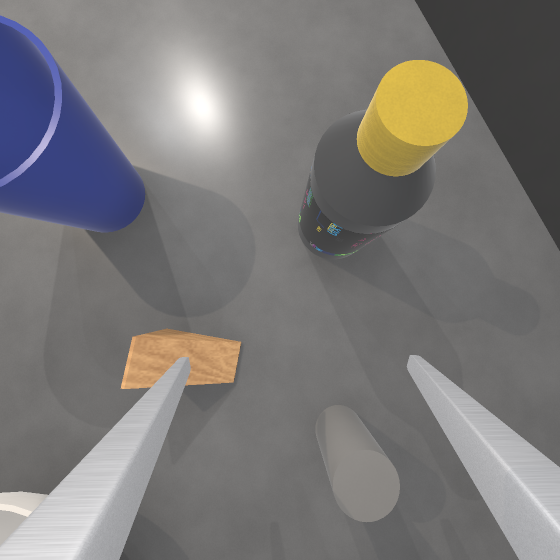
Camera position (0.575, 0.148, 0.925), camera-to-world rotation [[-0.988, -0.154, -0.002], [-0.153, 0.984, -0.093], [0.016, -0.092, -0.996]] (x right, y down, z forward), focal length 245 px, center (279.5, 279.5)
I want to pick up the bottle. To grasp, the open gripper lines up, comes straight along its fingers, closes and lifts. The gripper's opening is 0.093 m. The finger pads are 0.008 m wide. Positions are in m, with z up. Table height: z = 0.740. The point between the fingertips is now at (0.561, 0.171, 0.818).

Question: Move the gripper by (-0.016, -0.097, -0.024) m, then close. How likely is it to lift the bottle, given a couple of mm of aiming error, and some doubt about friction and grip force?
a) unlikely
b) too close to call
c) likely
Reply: c

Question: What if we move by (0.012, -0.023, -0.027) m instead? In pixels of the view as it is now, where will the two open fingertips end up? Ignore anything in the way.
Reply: (194, 303) and (365, 303)

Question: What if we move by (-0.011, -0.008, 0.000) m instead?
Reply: (218, 347) and (435, 345)

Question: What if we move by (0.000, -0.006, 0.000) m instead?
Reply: (192, 349) and (409, 347)

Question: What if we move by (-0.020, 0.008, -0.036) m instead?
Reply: (244, 366) and (407, 365)
